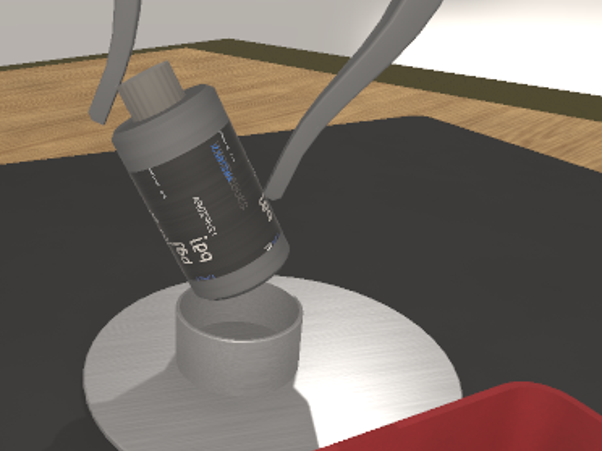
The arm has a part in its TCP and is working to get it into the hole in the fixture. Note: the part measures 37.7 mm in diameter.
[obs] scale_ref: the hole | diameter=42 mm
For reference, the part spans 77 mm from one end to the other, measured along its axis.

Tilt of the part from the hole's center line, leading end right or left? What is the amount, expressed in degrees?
26.8 deg right
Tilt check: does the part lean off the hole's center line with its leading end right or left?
right
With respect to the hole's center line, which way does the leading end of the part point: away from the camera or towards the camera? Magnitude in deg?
1.1 deg towards
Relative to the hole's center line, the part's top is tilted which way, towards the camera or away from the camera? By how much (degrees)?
1.1 deg away
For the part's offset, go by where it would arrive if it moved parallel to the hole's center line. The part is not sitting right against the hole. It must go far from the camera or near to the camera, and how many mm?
Near to the camera, by 8.8 mm.
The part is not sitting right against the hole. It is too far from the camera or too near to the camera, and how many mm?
Too far from the camera, by 8.8 mm.
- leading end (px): x=243, y=272
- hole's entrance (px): x=239, y=306
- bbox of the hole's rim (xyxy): [179, 278, 299, 339]
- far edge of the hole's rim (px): x=240, y=278
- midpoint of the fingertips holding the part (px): x=184, y=160
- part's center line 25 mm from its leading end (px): x=212, y=213
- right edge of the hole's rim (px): x=299, y=309
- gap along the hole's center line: 8.9 mm
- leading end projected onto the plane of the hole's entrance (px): x=242, y=294
